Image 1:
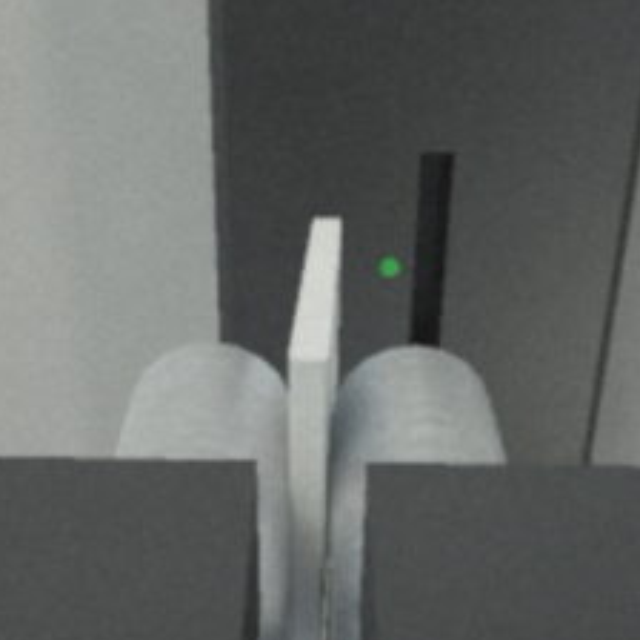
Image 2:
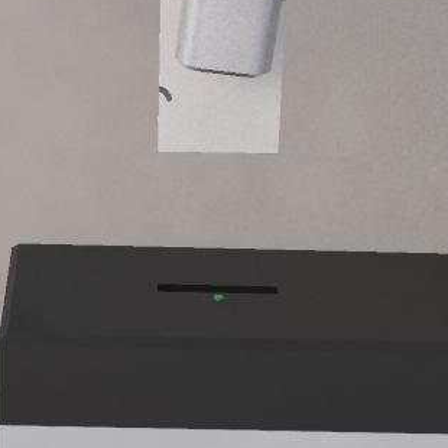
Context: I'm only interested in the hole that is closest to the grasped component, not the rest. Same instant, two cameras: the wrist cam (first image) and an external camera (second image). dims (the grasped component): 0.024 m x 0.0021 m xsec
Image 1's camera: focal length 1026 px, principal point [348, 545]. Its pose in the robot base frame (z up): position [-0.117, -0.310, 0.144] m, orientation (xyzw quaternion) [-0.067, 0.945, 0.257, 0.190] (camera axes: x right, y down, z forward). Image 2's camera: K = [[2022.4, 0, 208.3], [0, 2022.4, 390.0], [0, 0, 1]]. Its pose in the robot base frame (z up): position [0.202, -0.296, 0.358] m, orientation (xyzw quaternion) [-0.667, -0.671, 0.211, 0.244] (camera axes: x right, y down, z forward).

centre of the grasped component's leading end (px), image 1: [324, 361]
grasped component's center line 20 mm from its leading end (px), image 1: [315, 462]
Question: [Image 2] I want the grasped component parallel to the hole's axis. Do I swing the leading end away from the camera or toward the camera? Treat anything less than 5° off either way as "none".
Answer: none
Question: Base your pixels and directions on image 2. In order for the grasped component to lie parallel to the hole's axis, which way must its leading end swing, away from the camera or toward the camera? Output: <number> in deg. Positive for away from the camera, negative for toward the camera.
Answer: -2
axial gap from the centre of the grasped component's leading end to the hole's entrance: 36.2 mm
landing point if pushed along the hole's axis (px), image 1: [323, 249]
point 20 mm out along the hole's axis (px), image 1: [448, 323]
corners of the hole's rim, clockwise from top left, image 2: [157, 283], [277, 286], [278, 294], [157, 291]
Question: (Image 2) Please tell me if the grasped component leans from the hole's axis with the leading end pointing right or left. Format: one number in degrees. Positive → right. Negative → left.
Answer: 0
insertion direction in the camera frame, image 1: [-0.03, -0.51, 0.86]
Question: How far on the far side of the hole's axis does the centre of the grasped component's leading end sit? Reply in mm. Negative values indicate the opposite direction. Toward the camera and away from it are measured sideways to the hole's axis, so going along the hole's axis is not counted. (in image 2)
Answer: -12.7
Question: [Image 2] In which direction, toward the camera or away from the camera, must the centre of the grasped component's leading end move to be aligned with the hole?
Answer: away
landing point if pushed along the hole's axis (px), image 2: [211, 314]
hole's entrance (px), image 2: [217, 288]
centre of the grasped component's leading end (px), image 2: [217, 151]
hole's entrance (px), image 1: [429, 267]
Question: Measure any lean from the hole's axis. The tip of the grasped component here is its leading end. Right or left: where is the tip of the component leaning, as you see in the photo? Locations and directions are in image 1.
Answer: right
